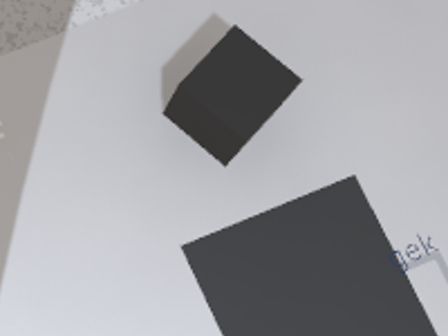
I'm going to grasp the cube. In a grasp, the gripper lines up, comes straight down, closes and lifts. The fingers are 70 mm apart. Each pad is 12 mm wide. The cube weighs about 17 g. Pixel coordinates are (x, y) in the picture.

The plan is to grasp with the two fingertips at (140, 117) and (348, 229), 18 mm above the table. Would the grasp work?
No
